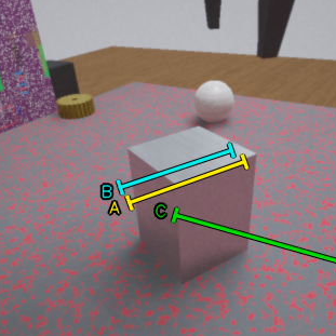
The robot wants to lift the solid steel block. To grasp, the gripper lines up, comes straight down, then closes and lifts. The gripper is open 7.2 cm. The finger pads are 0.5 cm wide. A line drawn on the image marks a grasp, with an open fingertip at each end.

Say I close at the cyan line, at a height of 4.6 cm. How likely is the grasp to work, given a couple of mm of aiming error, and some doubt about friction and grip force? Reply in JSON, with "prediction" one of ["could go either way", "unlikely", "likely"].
{"prediction": "likely"}
